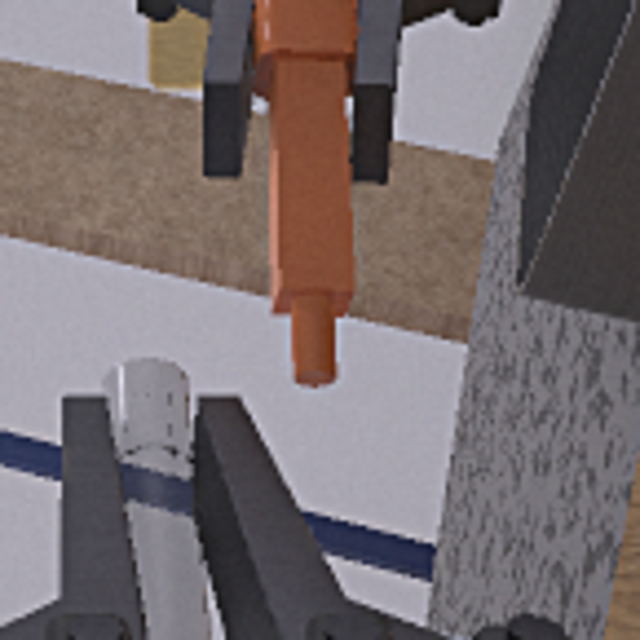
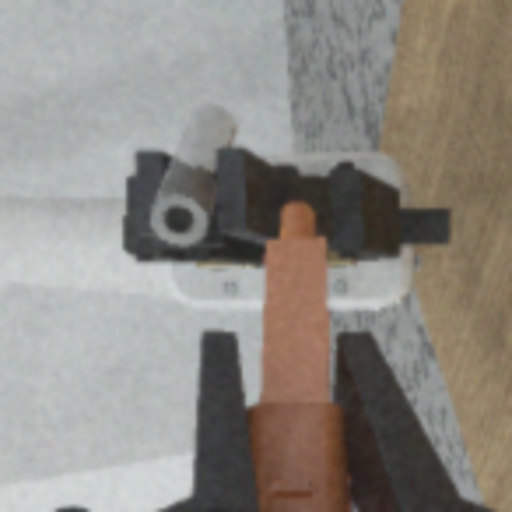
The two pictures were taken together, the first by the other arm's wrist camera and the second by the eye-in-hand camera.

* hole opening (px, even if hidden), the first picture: (144, 381)
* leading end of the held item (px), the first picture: (314, 379)
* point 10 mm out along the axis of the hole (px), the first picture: (140, 318)
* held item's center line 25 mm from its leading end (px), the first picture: (309, 214)
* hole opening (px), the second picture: (178, 220)
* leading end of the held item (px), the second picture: (297, 213)
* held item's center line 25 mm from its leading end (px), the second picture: (296, 314)
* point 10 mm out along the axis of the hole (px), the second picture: (168, 249)
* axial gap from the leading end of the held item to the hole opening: 1.3 mm
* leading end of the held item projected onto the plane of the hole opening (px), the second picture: (298, 209)
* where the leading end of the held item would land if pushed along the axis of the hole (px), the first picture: (316, 387)
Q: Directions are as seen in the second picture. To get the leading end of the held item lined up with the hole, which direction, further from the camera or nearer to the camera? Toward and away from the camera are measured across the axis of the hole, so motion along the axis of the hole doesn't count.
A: further
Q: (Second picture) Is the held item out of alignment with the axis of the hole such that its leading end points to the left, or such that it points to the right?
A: left
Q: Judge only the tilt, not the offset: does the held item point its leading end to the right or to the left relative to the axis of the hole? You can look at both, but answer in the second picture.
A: left
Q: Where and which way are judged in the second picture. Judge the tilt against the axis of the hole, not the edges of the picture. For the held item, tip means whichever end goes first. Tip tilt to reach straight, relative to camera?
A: 8° away from the camera.
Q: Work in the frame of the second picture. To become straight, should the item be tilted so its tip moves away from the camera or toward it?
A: It should be tilted so its tip moves away from the camera.
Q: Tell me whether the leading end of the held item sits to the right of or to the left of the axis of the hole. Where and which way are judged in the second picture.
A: right
